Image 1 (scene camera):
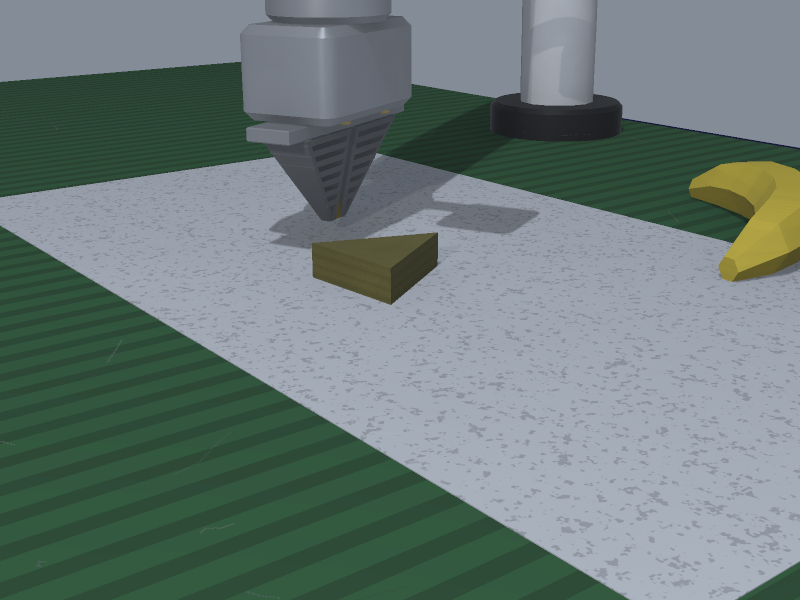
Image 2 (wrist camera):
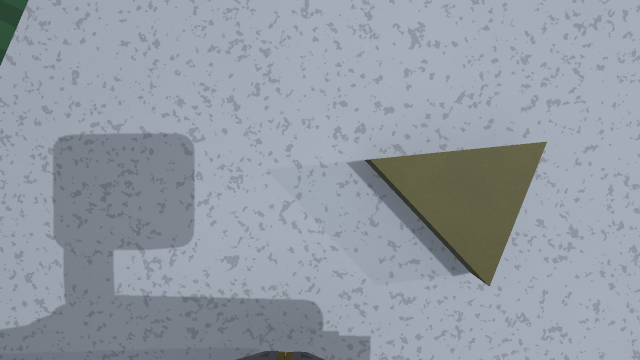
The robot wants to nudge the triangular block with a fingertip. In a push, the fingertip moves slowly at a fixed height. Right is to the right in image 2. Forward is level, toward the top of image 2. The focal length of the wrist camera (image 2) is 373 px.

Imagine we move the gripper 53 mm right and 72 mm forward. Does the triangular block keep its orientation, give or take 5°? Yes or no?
No

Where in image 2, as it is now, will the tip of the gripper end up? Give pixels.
(454, 136)

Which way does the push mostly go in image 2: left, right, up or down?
up

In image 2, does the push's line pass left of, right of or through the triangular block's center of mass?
Left of it

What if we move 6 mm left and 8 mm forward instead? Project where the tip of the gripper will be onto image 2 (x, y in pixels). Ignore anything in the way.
(266, 335)

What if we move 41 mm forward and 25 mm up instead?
(275, 250)
